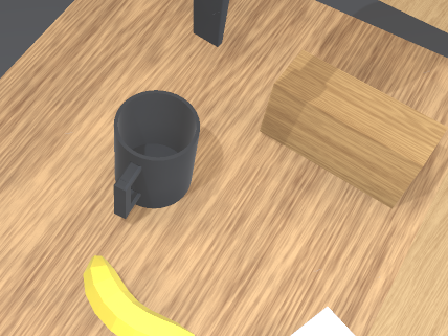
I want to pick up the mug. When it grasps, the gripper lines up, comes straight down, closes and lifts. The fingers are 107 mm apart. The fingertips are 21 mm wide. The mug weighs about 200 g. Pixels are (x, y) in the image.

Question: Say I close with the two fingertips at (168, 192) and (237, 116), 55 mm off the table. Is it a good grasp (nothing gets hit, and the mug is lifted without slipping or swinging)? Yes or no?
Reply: No
